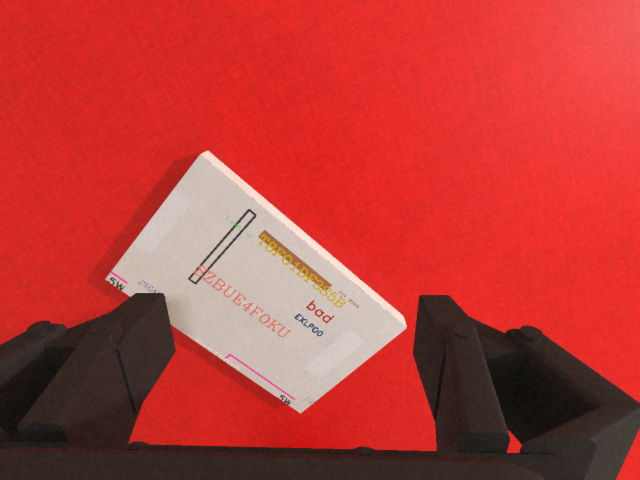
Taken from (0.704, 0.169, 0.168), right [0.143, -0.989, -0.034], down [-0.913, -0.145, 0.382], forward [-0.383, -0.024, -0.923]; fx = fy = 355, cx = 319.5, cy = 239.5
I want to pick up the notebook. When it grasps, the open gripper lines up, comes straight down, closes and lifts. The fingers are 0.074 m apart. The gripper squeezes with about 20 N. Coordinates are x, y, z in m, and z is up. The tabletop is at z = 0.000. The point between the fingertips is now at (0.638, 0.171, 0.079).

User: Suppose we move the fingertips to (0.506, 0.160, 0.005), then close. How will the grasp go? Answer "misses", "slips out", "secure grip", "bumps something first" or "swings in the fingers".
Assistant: misses

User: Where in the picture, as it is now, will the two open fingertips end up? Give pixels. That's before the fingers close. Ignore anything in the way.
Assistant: (240, 425) and (356, 427)
